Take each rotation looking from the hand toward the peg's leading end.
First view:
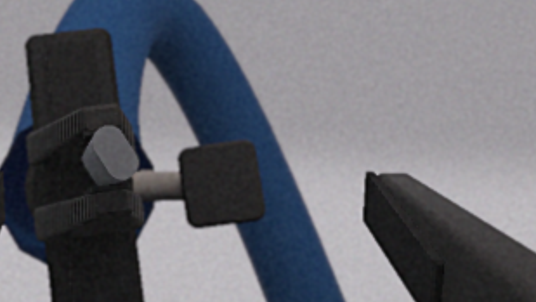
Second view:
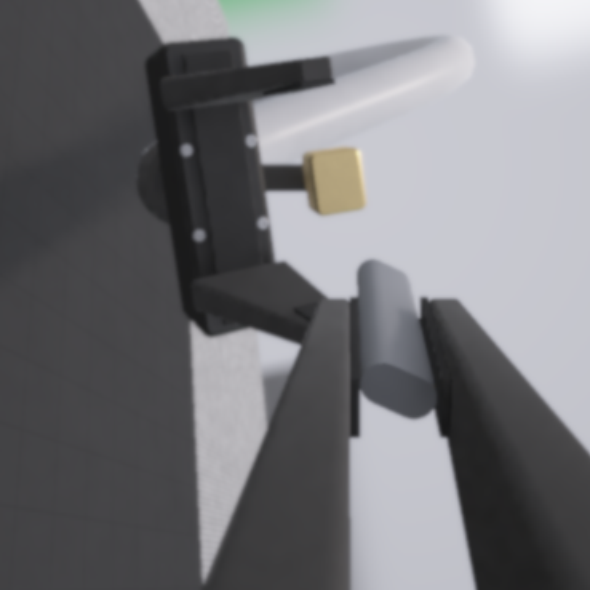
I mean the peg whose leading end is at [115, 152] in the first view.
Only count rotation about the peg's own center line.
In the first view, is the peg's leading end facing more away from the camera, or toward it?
Toward
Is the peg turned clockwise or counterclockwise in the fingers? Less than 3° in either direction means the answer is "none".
Clockwise
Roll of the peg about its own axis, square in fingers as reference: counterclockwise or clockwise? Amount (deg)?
26° clockwise
